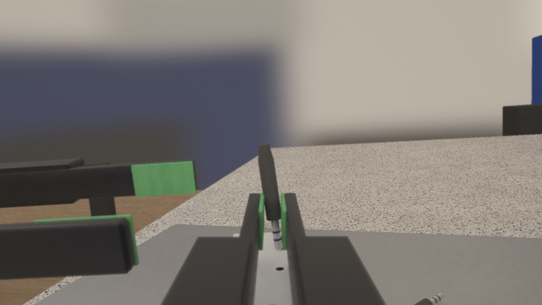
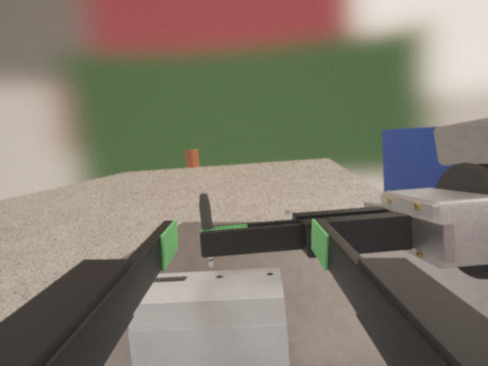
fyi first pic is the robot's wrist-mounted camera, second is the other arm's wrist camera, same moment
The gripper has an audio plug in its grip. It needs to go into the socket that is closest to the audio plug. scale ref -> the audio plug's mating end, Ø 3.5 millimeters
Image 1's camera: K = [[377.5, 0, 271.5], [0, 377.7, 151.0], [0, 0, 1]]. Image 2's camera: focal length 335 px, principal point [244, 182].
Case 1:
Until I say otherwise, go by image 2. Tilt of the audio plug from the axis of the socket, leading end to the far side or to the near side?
Far side
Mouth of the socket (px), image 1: [279, 269]
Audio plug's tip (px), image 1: [278, 248]
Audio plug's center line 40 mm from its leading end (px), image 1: [266, 160]
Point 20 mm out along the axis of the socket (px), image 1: [276, 224]
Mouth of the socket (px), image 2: [219, 276]
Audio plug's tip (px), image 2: [211, 266]
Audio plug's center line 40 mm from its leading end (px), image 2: [204, 205]
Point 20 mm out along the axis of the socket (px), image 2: [216, 246]
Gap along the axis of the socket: 7 mm
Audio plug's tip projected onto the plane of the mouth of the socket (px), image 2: [212, 277]
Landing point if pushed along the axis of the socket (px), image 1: [280, 264]
